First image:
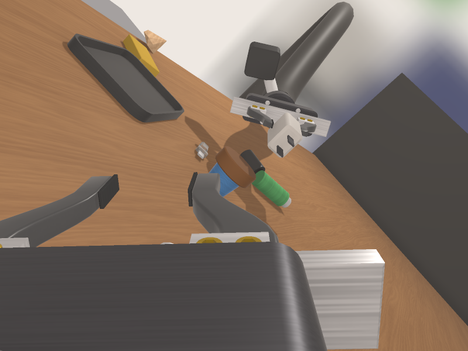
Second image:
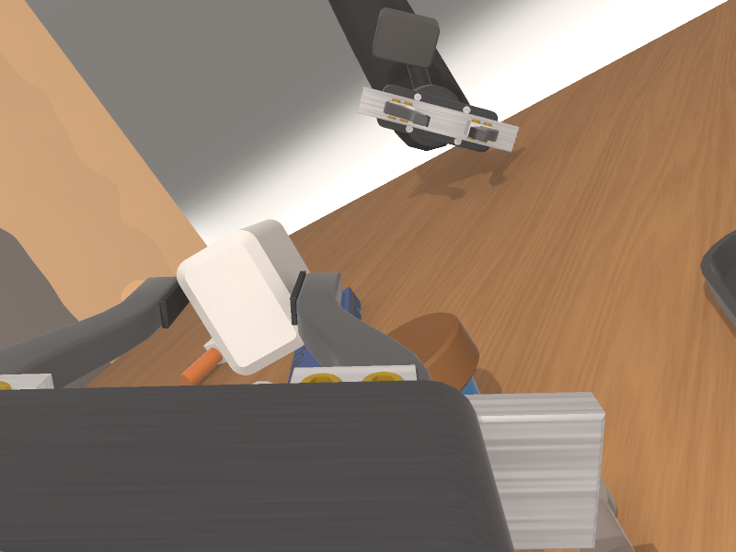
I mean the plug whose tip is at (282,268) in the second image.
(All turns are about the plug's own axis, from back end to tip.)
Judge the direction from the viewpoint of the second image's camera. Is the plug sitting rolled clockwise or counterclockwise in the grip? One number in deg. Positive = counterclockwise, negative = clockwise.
28

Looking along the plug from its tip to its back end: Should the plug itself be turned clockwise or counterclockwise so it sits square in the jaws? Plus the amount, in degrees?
Counterclockwise, 28°

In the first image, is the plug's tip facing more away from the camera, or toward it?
Toward

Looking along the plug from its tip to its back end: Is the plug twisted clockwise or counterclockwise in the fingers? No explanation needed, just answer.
Clockwise
